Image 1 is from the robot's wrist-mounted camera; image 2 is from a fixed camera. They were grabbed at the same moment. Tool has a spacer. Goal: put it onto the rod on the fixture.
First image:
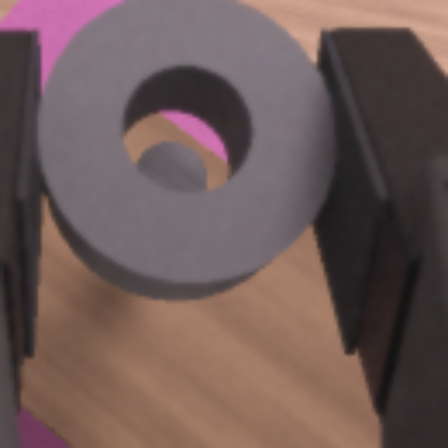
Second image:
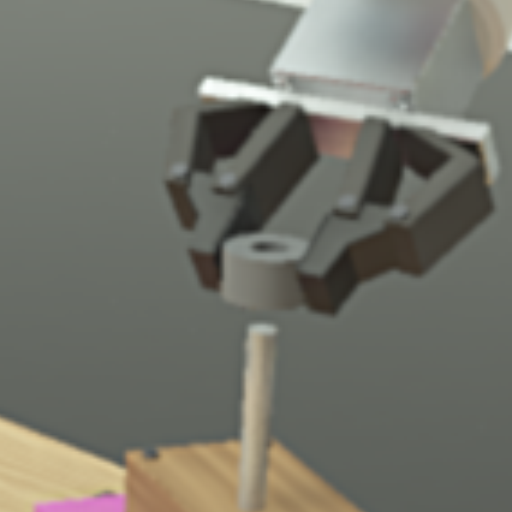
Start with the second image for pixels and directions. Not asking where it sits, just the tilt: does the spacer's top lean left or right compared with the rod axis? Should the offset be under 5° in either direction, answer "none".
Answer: none
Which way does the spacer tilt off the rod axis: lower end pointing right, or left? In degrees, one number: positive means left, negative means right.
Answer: -1
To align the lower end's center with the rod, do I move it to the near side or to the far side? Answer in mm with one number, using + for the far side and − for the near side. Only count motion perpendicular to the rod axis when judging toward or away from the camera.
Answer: 0
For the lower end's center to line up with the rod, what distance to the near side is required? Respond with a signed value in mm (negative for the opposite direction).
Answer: 0
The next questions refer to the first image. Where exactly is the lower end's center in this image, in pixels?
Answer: [172, 166]
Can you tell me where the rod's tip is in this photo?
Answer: [170, 177]
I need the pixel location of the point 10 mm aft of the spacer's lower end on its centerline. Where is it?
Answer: [182, 139]
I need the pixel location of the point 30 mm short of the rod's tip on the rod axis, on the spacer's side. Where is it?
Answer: [199, 96]
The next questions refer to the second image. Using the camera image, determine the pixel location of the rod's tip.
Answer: [262, 329]
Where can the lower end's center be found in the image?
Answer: [267, 297]
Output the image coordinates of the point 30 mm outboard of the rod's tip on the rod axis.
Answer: [269, 221]
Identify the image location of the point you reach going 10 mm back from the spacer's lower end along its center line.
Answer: [269, 261]
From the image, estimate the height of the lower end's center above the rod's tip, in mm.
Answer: 9 mm
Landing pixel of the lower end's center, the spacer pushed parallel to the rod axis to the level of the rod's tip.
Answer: [265, 329]
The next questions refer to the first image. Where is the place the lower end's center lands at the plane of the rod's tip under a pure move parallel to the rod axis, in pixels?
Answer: [165, 185]
